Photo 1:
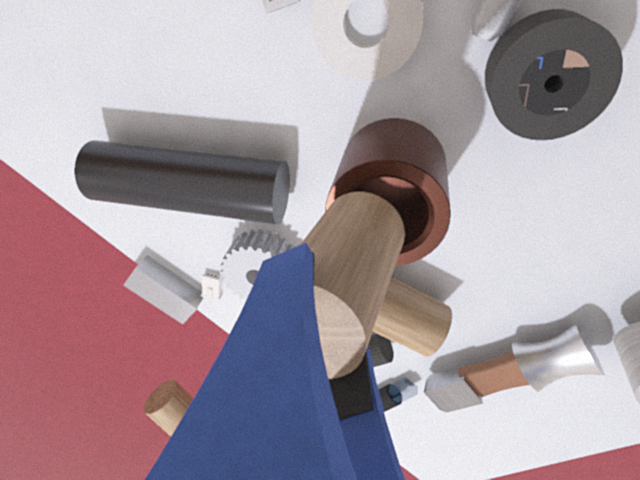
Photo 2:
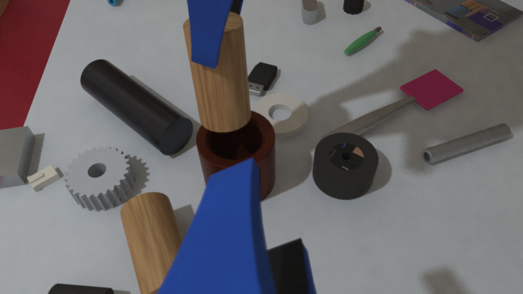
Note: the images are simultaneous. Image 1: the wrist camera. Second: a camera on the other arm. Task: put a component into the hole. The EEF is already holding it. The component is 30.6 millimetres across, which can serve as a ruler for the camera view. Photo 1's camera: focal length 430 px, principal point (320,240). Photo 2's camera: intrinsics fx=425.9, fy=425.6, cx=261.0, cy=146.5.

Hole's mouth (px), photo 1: (385,217)
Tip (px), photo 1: (362,230)
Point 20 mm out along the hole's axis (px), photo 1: (381,247)
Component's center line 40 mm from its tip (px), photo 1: (329,291)
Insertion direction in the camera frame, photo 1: [0.20, -0.57, 0.80]
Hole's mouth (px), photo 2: (235,136)
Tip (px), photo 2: (225,116)
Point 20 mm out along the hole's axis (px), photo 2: (232,113)
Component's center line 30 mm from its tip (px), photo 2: (219,72)
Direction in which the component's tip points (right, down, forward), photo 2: [0.05, 0.76, 0.65]
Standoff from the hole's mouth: 11.9 mm
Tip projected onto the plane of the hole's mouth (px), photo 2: (227,129)
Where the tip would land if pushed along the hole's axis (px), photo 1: (366,213)

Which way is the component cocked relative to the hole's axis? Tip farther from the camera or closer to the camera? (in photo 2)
Closer

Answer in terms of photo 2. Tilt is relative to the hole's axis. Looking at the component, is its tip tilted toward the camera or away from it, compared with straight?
toward

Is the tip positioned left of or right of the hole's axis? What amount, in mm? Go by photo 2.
Left, 4.5 mm

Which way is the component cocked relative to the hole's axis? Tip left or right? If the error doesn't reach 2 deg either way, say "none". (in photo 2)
none

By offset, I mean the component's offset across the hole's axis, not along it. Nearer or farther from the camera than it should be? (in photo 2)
farther

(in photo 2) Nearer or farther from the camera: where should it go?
nearer
